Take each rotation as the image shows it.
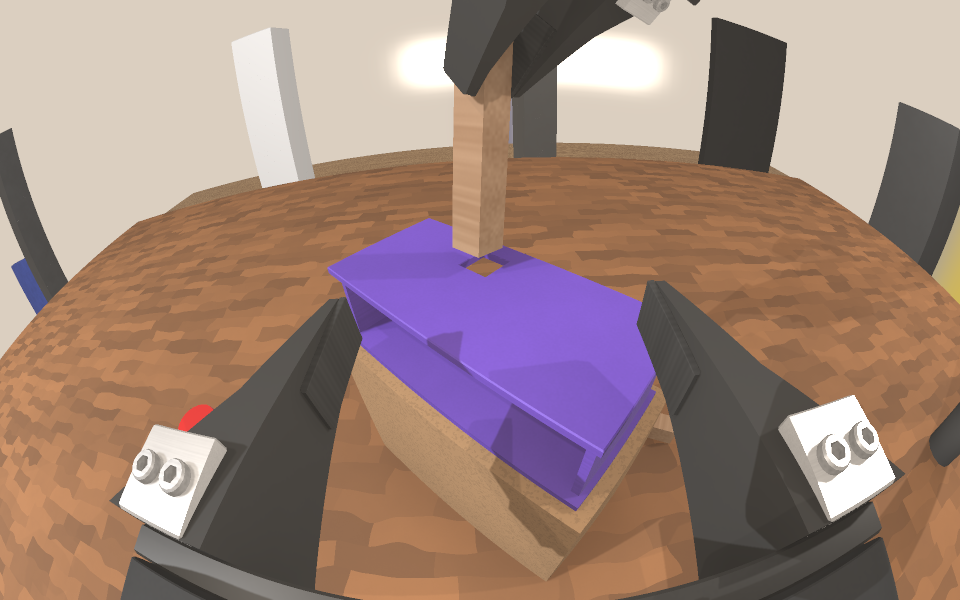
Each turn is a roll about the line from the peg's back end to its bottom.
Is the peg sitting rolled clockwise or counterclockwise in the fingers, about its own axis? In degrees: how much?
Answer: counterclockwise, 6°
